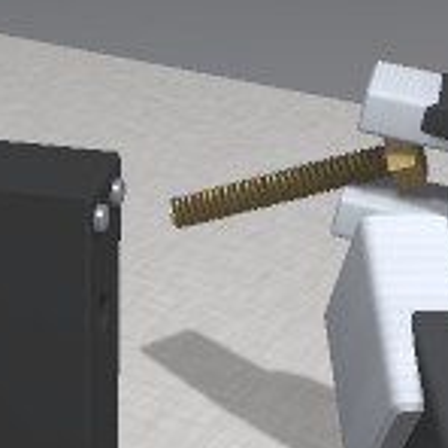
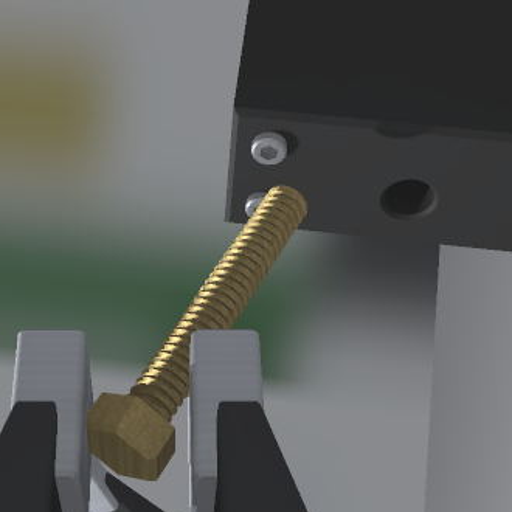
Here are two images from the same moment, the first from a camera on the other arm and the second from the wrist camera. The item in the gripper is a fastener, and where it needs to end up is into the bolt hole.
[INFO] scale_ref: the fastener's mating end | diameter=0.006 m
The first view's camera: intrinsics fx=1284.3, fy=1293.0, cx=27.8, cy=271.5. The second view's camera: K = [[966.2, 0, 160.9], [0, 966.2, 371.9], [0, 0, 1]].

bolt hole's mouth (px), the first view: x=102, y=313
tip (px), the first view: x=174, y=213
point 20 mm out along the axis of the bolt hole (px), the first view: x=211, y=328
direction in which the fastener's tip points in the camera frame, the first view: [-0.87, 0.21, 0.44]
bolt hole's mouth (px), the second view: x=408, y=200
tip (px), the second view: x=288, y=201
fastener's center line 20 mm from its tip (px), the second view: x=217, y=305
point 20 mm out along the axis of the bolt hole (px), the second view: x=409, y=308
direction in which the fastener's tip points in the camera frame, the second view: [0.49, -0.72, 0.49]
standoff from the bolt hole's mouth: 11.0 mm
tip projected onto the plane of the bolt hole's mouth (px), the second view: x=293, y=144
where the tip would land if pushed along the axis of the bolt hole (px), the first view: x=115, y=206
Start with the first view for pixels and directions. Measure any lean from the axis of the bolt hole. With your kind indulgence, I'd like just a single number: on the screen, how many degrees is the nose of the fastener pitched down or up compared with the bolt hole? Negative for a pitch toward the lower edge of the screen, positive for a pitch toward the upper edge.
-19°
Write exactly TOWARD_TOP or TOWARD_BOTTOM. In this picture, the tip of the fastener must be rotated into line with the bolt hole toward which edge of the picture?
TOWARD_TOP
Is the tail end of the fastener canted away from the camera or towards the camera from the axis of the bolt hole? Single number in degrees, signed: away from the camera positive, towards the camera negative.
-11
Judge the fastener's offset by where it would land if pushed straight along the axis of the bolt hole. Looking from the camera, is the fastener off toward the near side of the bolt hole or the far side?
Near side
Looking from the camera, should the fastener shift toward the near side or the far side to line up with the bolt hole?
Far side
